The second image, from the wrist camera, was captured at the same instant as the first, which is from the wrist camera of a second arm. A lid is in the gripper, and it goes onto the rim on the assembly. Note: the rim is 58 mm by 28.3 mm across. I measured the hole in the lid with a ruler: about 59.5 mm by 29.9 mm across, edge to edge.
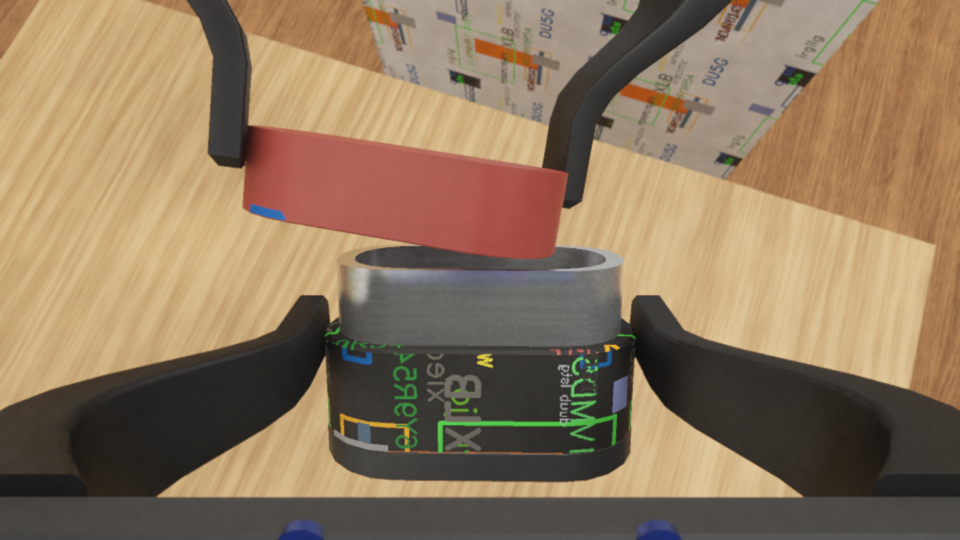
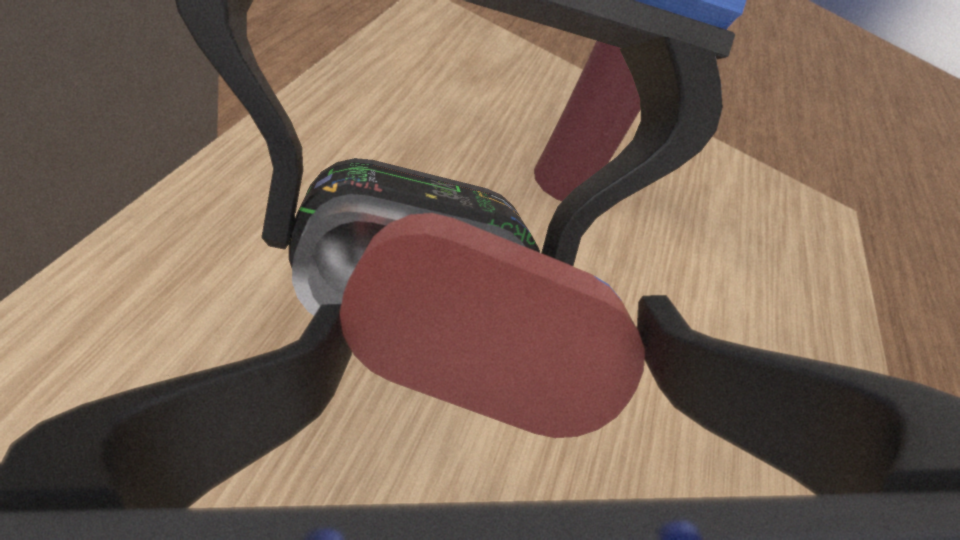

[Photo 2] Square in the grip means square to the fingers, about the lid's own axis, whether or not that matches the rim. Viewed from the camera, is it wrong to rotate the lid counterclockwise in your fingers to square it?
No

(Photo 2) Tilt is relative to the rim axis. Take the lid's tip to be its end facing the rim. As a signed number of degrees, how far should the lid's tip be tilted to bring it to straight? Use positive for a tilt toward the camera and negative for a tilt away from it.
+4°

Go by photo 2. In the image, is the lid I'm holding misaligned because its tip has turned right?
Yes

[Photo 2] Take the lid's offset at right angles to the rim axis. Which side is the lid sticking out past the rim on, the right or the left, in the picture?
right

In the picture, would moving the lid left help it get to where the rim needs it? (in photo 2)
Yes

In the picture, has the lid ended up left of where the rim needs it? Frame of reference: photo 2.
No

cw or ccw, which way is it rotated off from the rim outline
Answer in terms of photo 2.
cw

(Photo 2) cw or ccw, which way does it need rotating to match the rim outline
ccw

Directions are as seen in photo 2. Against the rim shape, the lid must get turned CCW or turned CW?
CCW

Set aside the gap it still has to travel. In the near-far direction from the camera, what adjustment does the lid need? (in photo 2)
Move it nearer the camera.
